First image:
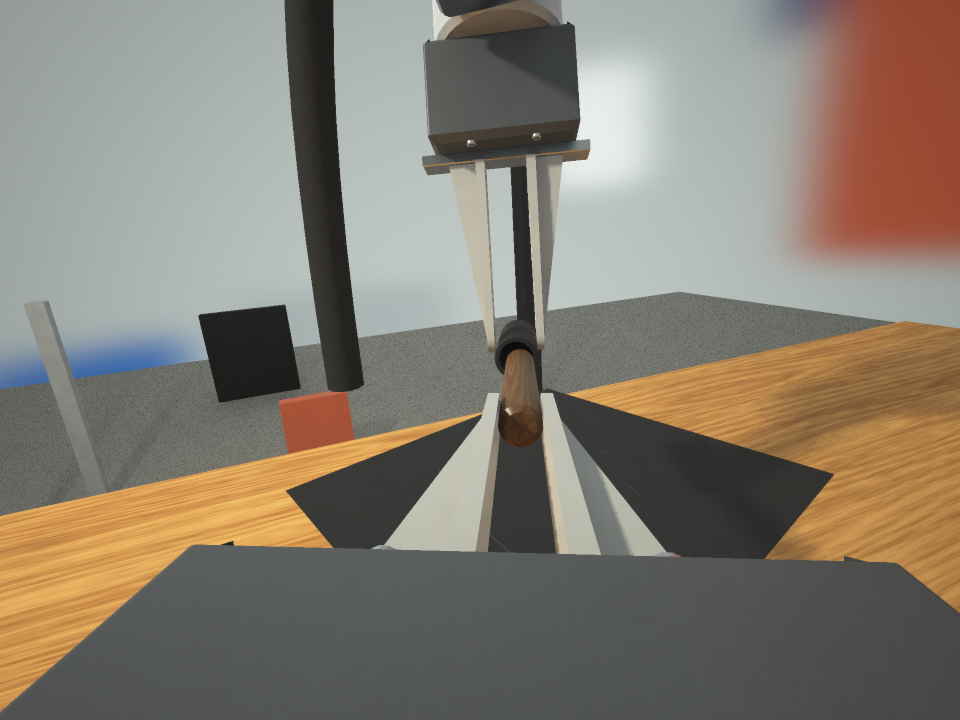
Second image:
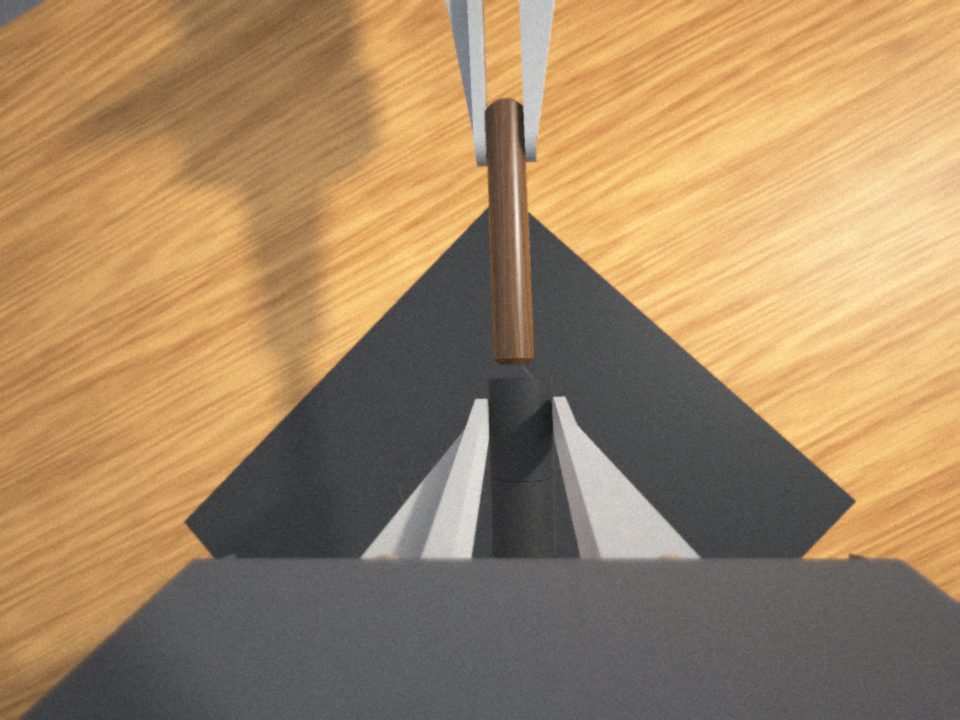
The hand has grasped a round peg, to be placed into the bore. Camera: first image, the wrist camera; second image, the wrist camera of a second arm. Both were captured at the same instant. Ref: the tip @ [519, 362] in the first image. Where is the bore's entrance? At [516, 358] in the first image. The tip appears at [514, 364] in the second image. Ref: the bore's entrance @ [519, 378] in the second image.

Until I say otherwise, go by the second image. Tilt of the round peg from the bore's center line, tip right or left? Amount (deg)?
1° right

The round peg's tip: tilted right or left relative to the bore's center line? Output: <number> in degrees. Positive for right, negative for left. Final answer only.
1

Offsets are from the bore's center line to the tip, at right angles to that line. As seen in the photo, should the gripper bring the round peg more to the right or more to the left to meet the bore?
It should bring it more to the right.

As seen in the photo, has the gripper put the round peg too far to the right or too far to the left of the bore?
It has put it too far to the left.

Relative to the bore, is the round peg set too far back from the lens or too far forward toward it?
Too far back from the lens, 0.9 mm.

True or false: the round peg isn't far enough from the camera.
False

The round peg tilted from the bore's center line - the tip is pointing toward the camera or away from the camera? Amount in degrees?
1° away
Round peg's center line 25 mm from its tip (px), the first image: [520, 373]
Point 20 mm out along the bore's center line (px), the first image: [515, 367]
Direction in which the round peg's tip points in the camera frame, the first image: [0.08, -0.21, 0.97]
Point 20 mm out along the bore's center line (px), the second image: [518, 322]
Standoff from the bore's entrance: 5.1 mm
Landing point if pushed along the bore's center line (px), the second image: [514, 378]
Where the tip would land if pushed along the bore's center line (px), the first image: [520, 359]

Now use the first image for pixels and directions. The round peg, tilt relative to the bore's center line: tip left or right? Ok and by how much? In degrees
1° left
